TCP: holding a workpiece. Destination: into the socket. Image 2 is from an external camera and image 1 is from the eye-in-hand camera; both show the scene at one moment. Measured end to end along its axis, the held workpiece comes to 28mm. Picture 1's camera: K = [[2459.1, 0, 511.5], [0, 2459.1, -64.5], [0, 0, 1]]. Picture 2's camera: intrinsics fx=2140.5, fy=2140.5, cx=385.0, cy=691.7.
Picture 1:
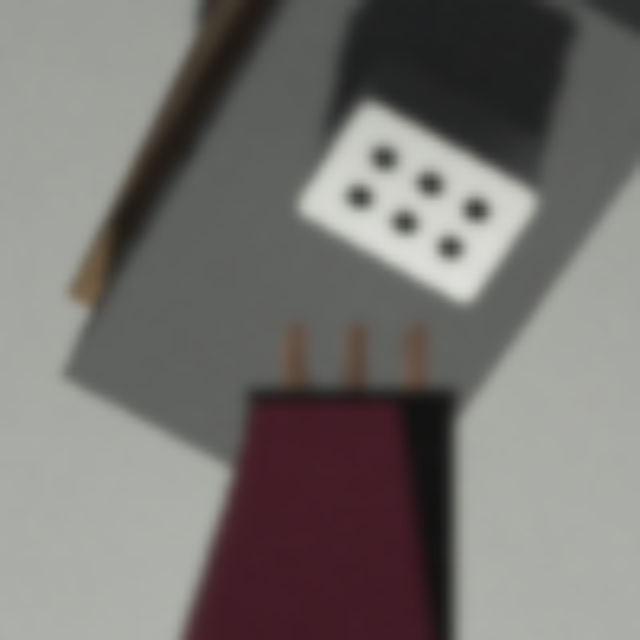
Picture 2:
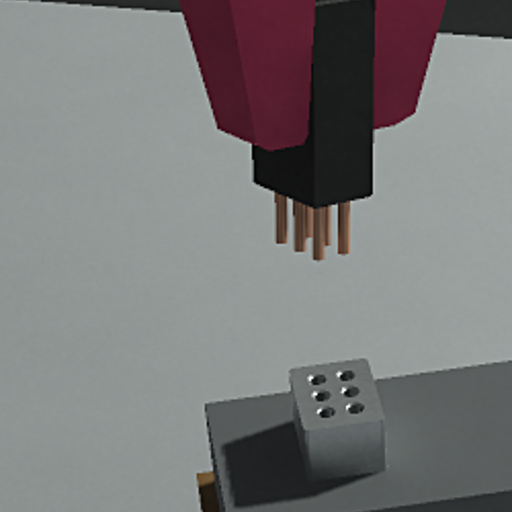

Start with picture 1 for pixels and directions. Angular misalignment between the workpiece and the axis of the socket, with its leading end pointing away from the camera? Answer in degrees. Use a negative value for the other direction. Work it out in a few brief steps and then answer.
If it were straight, the workpiece would be seen about 35° from end-on
It's seen about 44° from end-on
Its tail end leans 44 - 35 = 9° farther from the camera, so its leading end points closer to the camera
Answer: -9
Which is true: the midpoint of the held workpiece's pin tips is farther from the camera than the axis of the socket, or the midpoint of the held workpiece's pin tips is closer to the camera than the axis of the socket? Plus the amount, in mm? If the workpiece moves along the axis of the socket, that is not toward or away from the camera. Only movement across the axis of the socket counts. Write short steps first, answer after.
Picture 1: leading end at [356, 353], socket at [417, 203]
Picture 2: leading end at [312, 247], socket at [336, 393]
Let g be the gap along the axis, d the offset away from picture 1's camera, and s the offset to the right in picture 1
s ≈ -1.1 mm
In picture 1 it looks 9.3 mm out along the axis: 0.52 g + 0.86 d + 0.01 s = 9.3
In picture 2 it looks 16.4 mm out along the axis: 0.82 g + 0.21 d + 0.53 s = 16.4
Solving: g = 21.2 mm, d = -2.0 mm
Answer: Closer, 2.0 mm
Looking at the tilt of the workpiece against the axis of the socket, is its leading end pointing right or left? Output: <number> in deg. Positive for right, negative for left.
-10
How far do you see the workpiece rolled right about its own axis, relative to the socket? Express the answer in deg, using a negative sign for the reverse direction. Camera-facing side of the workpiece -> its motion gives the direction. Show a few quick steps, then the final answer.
Across its leading end, its midline runs from [288, 353] to [425, 353]
Matched to the socket, that would run from [295, 329] to [416, 376]
So it's rolled about 29° left
Answer: -29
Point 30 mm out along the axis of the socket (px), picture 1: [343, 475]
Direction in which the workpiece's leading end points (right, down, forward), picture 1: [-0.02, -0.57, 0.82]
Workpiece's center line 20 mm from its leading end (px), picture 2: [311, 67]
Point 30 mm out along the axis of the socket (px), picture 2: [318, 168]
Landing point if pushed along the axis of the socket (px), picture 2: [325, 403]
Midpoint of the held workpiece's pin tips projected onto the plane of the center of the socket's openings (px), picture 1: [408, 174]
